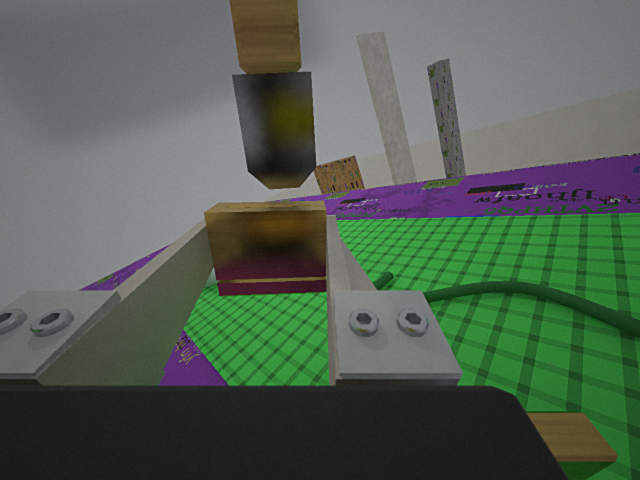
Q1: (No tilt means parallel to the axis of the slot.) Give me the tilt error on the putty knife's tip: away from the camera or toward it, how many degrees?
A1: Away from the camera, 2.0°
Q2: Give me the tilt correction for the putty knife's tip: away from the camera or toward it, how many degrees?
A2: Toward the camera, 2.0°
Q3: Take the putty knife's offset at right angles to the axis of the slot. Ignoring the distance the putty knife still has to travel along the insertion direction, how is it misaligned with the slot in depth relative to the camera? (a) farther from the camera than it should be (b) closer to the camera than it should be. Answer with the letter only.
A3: a
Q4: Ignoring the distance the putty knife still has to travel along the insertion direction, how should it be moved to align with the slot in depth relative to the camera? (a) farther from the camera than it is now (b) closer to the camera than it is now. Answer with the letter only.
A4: b
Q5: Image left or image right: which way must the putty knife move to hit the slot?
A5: Image left
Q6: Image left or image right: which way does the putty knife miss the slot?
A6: Image right
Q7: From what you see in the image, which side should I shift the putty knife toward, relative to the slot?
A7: The left
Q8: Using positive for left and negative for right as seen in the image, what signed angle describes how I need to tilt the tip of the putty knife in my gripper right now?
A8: 2.8°
